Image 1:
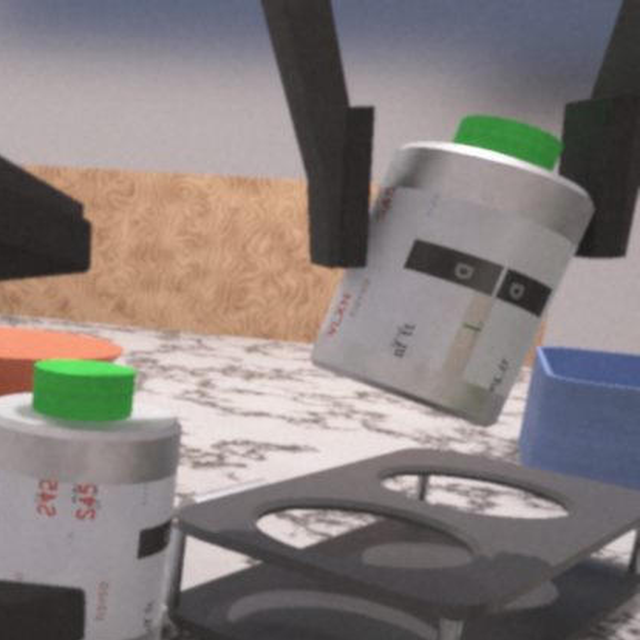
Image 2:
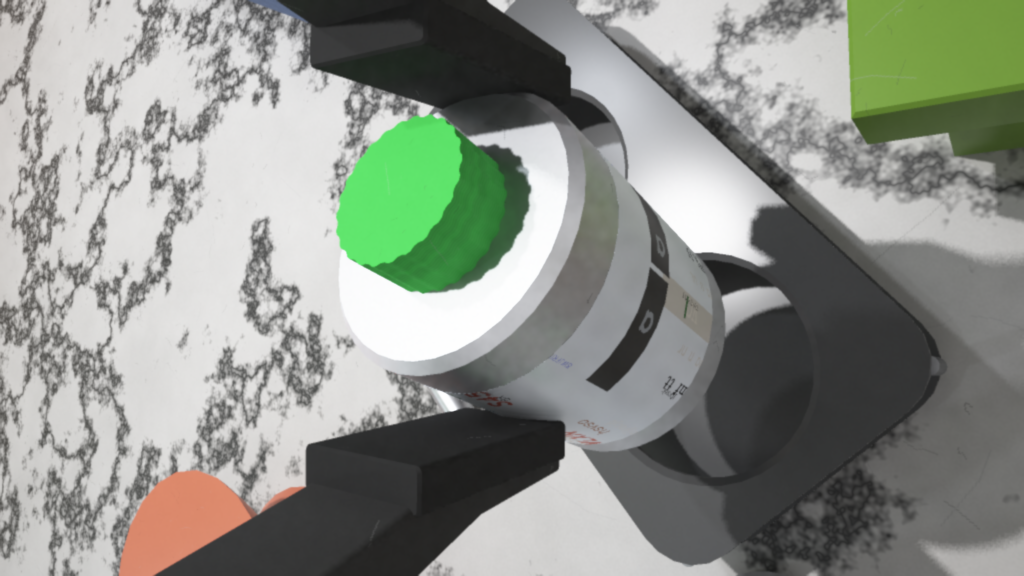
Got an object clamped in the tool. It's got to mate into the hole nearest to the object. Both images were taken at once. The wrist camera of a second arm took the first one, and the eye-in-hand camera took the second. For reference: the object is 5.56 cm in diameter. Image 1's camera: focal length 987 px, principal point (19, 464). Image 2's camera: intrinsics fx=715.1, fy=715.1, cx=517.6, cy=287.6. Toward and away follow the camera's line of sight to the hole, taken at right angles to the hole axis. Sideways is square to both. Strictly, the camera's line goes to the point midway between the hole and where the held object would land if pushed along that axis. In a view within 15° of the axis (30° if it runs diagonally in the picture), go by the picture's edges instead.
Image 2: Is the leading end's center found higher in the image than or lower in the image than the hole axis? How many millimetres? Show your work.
Leading end at (617, 339), hole at (697, 366)
Gap along the axis ≈ 40.1 mm
Pushed straight in, it lands at (679, 345)
Its miss has a component of 20.6 px up in the image
Scale that way ≈ 3.47 px/mm
Offset = 20.6 / 3.47 = 5.9 mm
So: Higher, 5.9 mm
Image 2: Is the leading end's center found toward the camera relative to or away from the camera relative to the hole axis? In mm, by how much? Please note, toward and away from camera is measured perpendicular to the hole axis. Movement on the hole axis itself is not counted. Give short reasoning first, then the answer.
Image 2: leading end at (617, 339), hole at (697, 366)
Image 1: leading end at (396, 396), hole at (362, 529)
Let g be the gap along the axis, d the offset away from image 2's camera, and s the offset downward in image 2
s ≈ -5.9 mm
In image 2 it looks 19.0 mm out along the axis: 0.35 g + 0.94 d + 0.04 s = 19.0
In image 1 it looks 40.6 mm out along the axis: 0.96 g + 0.26 d - 0.09 s = 40.6
Solving: g = 40.3 mm, d = 5.5 mm
So: Away, 5.5 mm
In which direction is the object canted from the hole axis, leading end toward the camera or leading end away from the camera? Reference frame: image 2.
Toward
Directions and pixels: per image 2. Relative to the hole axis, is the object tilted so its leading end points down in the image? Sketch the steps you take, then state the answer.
Leading end at (617, 339)
50 mm back along its center line: (498, 258)
If it were straight, that would be at (497, 328)
The difference has a component of 70.8 px up in the image
At about 5.22 px/mm, that's 70.8 / 5.22 = 13.6 mm
Its tail end leans asin(13.6 / 50) = 16° that way, so its leading end points down in the image
So: Yes
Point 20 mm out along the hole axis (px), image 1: (372, 465)
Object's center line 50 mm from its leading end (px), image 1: (468, 233)
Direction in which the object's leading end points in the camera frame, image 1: [-0.33, 0.92, 0.20]
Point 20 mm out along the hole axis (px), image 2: (669, 366)
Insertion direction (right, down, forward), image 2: [0.57, 0.10, 0.82]
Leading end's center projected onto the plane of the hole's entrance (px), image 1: (376, 524)
